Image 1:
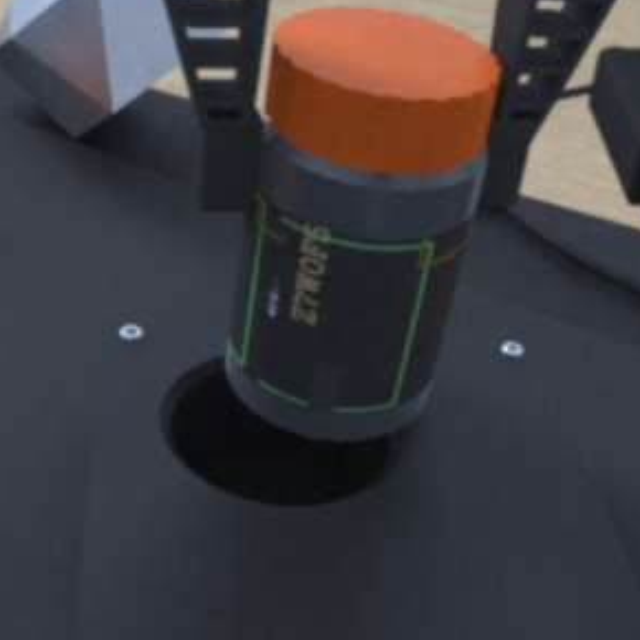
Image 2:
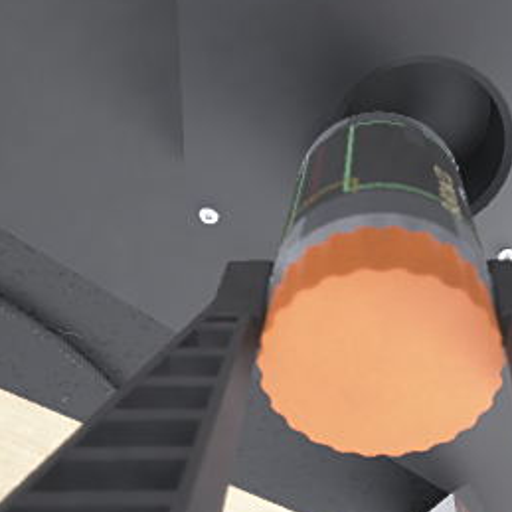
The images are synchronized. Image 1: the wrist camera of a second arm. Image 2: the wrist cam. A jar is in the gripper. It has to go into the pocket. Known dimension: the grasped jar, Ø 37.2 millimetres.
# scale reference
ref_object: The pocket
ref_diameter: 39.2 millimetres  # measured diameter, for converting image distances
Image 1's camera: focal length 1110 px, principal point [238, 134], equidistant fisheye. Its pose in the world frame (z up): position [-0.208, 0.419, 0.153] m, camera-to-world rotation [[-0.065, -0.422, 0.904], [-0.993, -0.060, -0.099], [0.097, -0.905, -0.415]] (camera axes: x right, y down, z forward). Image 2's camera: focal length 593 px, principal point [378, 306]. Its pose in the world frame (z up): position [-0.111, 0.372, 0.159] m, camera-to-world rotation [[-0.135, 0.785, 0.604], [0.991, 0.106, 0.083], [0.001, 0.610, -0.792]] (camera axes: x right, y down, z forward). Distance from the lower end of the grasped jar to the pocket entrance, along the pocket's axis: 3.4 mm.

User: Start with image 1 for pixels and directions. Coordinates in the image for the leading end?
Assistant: [326, 378]
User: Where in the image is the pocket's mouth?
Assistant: [282, 422]
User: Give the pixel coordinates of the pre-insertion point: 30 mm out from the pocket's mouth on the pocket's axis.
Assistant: [303, 279]
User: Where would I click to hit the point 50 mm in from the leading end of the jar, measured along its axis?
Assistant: [372, 135]
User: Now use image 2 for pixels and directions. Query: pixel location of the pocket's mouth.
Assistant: [421, 153]
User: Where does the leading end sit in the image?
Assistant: [379, 189]
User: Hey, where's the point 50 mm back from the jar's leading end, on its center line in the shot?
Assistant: [380, 313]
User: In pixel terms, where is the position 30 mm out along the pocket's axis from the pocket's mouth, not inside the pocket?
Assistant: [430, 216]
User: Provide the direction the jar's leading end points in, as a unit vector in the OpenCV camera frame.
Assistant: [0.00, -0.57, 0.82]
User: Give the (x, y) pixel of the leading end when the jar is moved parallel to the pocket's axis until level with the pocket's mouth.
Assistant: [379, 182]
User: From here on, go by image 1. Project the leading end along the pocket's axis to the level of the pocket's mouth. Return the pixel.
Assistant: [324, 393]
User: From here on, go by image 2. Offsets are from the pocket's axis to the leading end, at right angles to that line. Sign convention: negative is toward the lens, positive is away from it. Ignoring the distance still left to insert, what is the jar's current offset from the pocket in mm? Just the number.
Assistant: 6.6
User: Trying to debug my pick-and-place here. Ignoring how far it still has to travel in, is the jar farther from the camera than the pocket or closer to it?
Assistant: Farther
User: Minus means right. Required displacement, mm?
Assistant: -10.3 mm
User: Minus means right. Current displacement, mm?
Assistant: 10.3 mm
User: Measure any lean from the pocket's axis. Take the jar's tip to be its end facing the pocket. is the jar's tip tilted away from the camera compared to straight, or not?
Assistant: yes
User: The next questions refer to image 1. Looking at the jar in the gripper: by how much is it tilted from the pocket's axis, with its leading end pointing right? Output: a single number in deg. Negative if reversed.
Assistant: -1
